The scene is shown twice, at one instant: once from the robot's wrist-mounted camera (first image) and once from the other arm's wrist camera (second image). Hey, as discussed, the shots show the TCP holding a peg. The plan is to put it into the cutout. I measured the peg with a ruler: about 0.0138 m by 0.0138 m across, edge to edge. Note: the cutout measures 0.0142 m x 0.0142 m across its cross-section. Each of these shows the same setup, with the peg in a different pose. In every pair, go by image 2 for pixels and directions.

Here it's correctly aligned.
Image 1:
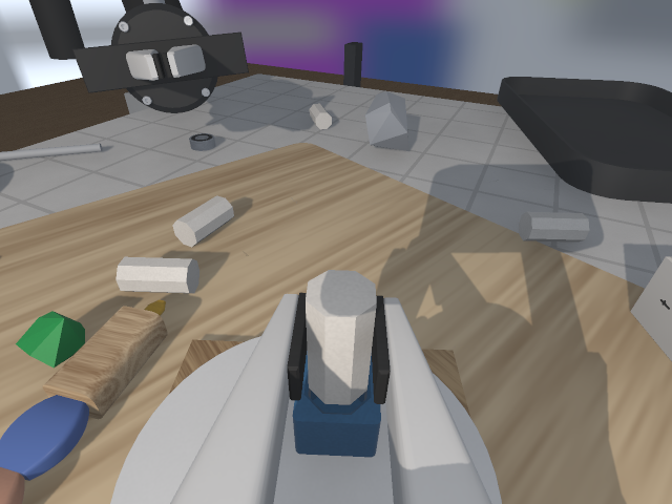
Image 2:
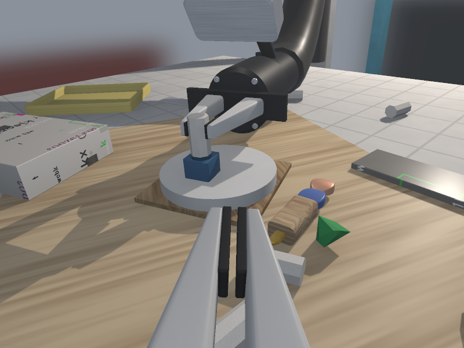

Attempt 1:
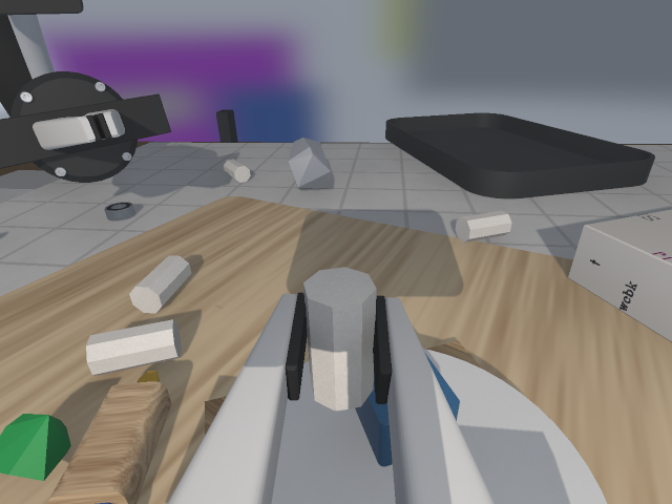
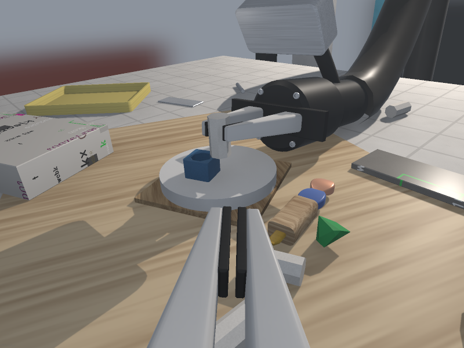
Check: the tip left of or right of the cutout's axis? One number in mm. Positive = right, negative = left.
13.7

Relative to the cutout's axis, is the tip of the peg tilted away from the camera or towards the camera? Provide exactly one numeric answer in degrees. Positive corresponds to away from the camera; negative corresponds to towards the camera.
0

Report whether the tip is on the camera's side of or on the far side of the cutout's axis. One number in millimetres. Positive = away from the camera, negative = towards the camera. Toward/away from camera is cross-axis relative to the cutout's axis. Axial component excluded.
-8.2
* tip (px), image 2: [220, 154]

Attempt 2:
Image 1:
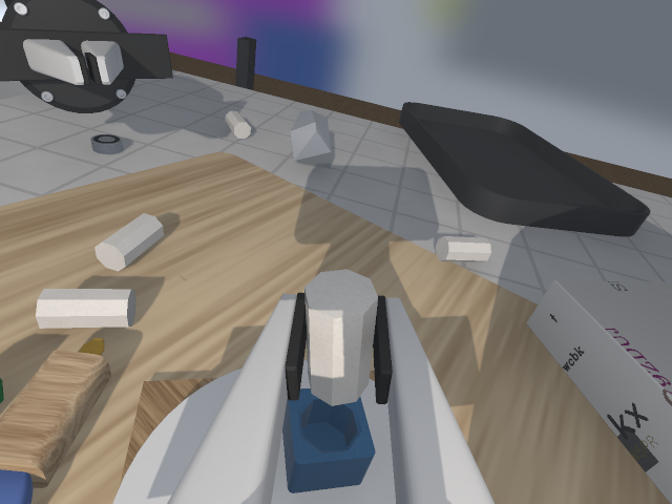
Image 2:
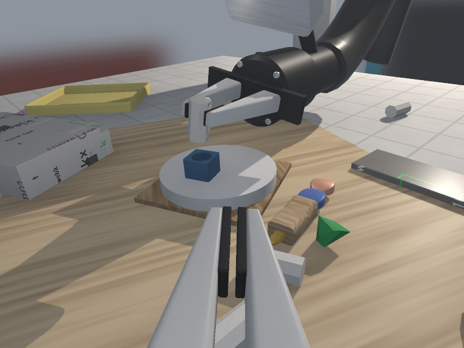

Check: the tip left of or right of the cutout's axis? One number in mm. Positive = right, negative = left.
-0.9

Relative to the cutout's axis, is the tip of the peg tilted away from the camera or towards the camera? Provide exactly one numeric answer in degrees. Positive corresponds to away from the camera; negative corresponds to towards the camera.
6

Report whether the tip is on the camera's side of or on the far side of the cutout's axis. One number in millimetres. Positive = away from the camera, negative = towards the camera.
-2.0
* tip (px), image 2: [198, 138]

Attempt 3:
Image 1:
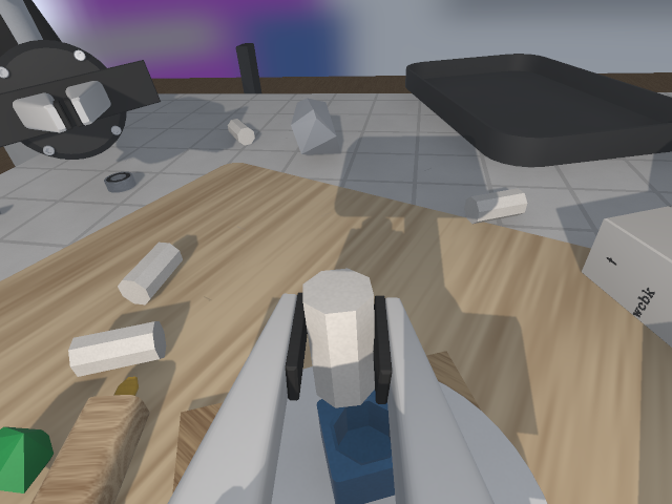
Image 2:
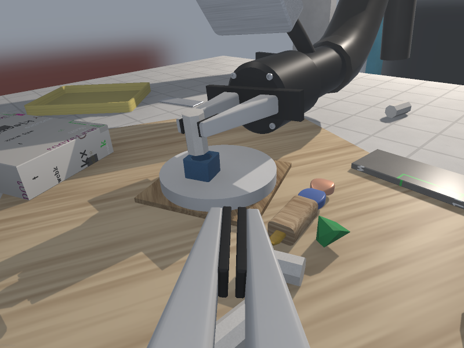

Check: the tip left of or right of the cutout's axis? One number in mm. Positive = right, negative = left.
-1.9

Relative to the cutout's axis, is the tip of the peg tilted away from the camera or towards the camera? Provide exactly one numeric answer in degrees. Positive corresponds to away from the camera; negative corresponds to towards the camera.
3

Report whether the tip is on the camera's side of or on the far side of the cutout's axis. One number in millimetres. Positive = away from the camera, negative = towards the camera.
-8.3
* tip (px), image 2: [198, 150]
